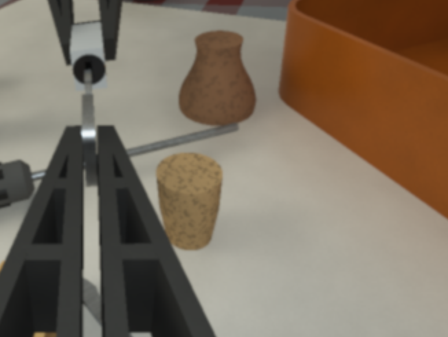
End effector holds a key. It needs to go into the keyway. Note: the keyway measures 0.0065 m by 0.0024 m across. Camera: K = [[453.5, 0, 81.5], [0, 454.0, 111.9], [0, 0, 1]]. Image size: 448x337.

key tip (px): (88, 72)
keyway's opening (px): (89, 69)
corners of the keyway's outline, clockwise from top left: (84, 62), (91, 61), (93, 77), (86, 78)
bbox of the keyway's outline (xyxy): [84, 61, 93, 78]
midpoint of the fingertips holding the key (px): (90, 147)
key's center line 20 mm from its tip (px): (88, 102)
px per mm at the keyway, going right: 2.7
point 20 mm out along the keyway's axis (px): (89, 94)
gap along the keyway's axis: 6.7 mm
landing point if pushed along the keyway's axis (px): (87, 64)

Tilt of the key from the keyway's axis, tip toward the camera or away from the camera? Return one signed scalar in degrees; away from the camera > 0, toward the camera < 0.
-4

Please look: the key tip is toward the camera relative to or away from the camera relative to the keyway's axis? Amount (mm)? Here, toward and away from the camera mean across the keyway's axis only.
2.0 mm toward

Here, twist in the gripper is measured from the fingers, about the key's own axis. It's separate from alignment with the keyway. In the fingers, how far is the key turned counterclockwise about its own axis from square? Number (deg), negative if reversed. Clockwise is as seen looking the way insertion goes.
3
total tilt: 4°
